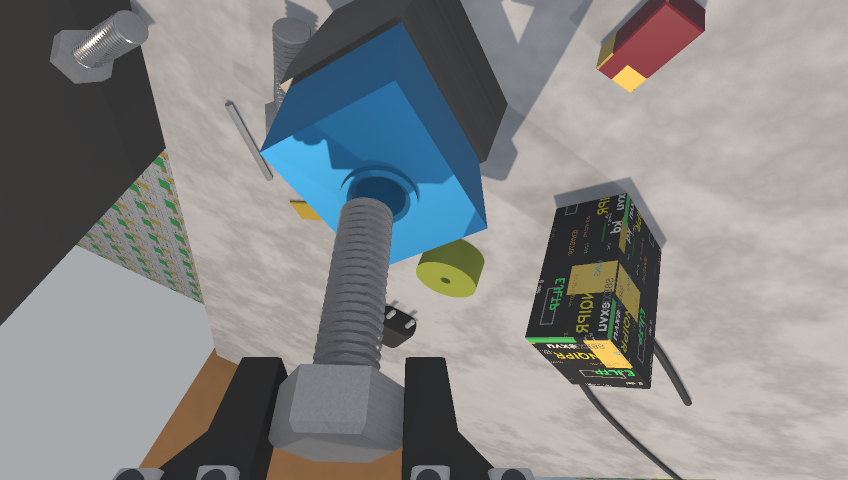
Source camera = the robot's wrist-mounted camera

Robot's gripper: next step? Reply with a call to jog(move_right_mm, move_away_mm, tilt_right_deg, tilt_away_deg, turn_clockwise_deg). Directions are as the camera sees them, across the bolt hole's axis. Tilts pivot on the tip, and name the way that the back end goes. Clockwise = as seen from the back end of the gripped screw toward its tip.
jog(2.9, -0.1, 0, -6, 0)

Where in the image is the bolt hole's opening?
(378, 201)

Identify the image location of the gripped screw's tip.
(367, 214)

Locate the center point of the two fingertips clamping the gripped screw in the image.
(345, 370)

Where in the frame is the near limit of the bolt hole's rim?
(381, 180)

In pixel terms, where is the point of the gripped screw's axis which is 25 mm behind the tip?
(357, 286)

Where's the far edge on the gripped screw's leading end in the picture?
(365, 230)

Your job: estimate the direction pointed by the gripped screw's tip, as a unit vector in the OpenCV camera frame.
[0.02, -0.78, 0.63]

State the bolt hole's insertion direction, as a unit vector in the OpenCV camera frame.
[0.01, -0.71, 0.71]

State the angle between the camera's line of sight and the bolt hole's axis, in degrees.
41°

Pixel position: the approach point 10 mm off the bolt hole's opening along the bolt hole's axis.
(375, 224)

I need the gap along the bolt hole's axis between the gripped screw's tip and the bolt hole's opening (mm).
6.4 mm

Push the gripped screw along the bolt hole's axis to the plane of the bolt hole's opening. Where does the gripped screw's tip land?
(369, 200)
